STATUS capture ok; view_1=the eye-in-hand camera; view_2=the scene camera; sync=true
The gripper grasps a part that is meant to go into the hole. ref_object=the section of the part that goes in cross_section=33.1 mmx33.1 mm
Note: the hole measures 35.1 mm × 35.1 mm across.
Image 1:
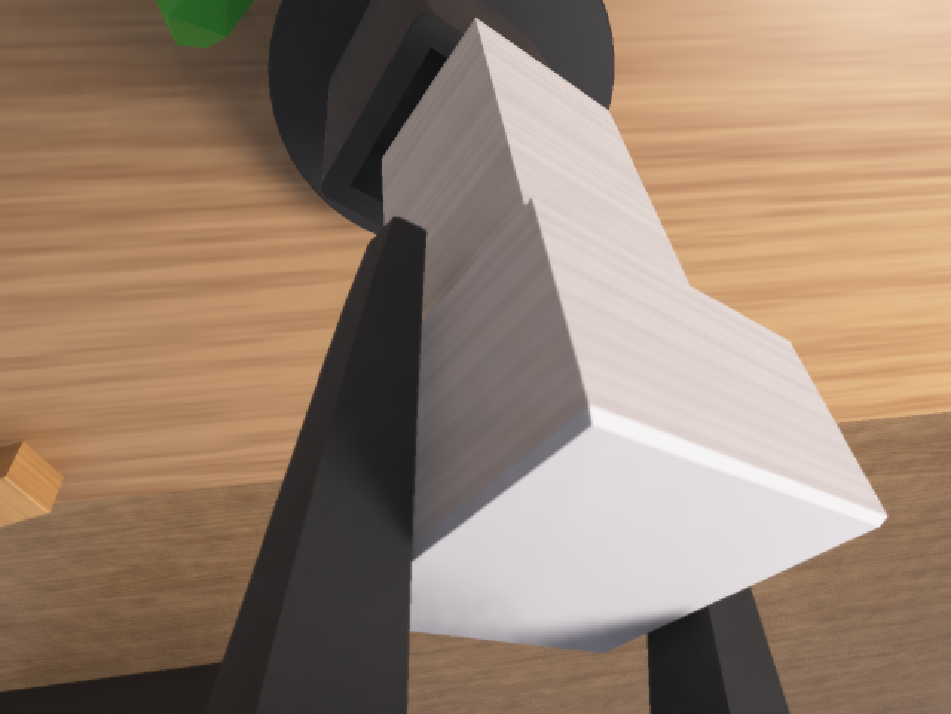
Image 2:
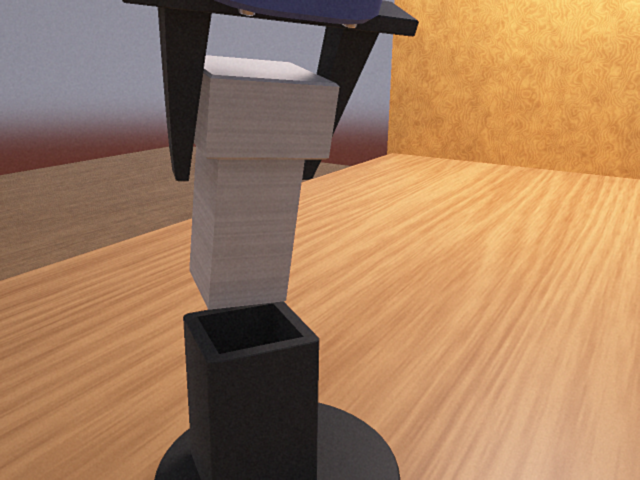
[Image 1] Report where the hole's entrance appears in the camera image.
[455, 160]

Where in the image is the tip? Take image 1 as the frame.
[494, 134]

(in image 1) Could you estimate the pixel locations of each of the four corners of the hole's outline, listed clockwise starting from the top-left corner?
[431, 47], [562, 134], [475, 251], [349, 185]

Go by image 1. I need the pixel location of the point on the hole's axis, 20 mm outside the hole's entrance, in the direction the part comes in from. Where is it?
[467, 201]

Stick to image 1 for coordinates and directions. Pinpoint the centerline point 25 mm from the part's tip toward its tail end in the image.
[512, 211]

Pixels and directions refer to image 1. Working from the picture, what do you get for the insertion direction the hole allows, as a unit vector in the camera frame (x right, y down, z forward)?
[-0.14, -0.65, 0.75]

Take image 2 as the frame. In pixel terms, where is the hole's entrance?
[248, 326]

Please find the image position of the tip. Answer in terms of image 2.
[236, 285]

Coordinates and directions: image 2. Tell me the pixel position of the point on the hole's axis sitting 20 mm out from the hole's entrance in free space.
[247, 281]

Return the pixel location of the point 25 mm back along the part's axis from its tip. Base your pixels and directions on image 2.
[241, 232]

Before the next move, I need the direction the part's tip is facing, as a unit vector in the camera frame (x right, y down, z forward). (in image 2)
[-0.14, 0.92, 0.38]

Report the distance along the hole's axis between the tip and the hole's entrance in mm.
13.7 mm

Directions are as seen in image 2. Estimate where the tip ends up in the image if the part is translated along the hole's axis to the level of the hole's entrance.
[237, 314]

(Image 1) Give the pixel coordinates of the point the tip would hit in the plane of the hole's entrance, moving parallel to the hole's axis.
[484, 109]

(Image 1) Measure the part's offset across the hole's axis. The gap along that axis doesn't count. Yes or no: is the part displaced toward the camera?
Yes

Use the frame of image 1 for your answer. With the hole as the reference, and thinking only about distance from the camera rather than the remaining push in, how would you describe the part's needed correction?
Further from the camera

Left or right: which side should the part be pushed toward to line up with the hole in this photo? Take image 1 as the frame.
left

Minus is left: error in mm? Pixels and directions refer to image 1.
9.5 mm

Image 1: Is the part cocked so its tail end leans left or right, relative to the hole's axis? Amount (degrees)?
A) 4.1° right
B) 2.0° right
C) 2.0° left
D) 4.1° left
D

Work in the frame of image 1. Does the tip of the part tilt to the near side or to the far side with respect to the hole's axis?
near side

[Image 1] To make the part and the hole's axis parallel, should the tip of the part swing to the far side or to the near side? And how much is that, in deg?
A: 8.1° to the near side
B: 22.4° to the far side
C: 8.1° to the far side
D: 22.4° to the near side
C

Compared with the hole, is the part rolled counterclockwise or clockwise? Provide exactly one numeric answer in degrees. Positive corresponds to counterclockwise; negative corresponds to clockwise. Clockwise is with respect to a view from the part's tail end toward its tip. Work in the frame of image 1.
0.0

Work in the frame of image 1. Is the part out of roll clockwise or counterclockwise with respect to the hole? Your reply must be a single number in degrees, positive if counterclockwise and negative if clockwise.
0.0
